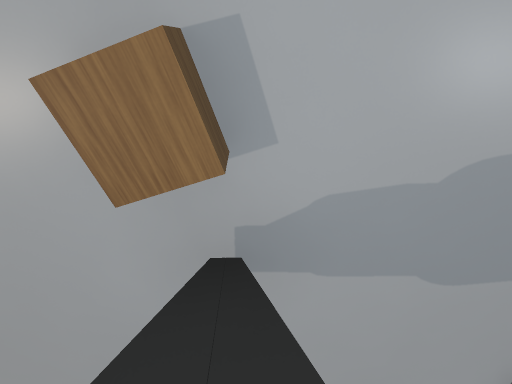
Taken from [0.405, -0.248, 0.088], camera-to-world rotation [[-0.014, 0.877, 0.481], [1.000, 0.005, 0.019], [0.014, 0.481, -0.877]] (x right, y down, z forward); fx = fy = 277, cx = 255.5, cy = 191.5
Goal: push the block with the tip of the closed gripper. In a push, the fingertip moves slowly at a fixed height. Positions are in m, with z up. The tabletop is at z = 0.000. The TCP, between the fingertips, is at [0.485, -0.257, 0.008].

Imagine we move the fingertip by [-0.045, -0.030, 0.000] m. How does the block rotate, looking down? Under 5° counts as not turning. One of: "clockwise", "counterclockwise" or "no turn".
clockwise
